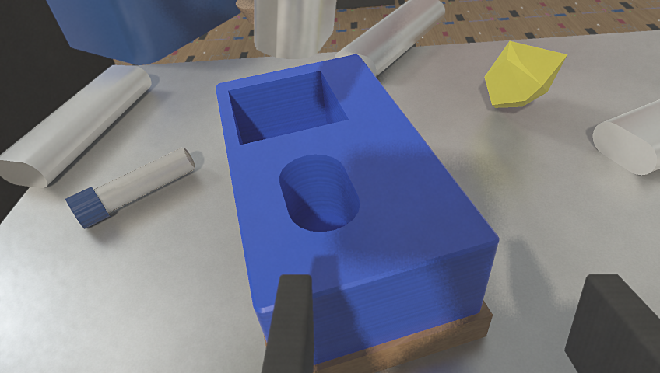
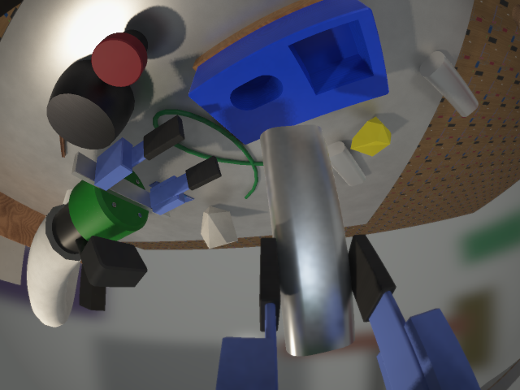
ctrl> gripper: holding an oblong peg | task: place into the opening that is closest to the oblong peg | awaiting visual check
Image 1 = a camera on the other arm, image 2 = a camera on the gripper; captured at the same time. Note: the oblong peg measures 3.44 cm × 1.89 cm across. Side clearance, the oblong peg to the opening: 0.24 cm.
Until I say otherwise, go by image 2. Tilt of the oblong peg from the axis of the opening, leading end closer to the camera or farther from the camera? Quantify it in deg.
Closer, 11 degrees

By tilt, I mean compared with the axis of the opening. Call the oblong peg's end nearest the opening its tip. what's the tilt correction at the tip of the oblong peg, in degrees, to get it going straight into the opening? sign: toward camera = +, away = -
-11°

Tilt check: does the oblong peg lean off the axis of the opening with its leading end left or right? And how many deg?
Left, 4 degrees

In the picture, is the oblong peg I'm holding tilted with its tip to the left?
Yes

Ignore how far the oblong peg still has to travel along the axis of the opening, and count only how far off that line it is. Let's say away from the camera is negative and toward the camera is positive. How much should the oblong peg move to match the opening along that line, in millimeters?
-5.6 mm

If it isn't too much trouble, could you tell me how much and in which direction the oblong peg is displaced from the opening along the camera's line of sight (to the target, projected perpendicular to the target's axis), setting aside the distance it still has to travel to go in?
5.6 mm toward the camera

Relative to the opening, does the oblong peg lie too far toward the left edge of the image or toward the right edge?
It lies too far toward the right edge.

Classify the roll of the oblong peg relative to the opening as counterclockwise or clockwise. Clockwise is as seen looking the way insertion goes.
Clockwise

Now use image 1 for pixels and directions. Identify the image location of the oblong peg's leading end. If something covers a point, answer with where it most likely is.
[295, 35]

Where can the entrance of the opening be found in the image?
[317, 189]

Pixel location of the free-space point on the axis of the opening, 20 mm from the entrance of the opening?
[310, 142]

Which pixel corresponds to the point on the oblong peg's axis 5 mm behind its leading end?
[296, 19]

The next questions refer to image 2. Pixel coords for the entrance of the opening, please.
[256, 93]

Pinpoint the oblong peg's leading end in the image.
[291, 135]

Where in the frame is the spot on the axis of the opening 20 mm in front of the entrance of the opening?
[256, 112]

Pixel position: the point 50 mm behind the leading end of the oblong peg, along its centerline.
[308, 229]

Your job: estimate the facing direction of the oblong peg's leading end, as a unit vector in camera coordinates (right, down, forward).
[-0.12, -0.96, 0.25]

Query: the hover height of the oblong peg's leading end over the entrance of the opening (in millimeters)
45.6 mm

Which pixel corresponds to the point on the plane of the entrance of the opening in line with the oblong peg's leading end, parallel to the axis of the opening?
[283, 85]

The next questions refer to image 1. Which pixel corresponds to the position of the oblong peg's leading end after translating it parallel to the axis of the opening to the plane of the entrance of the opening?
[313, 153]
